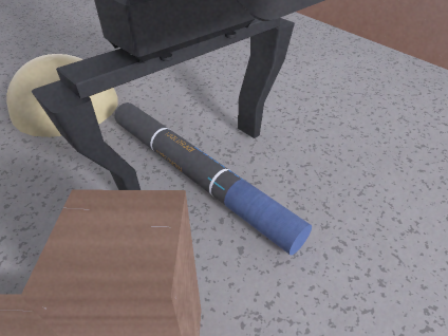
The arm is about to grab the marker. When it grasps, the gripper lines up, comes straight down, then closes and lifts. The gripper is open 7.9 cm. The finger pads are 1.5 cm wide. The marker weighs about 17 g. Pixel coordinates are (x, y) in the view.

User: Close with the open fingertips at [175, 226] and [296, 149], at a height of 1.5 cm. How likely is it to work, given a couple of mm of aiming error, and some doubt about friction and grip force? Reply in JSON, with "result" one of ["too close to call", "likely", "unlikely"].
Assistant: {"result": "unlikely"}
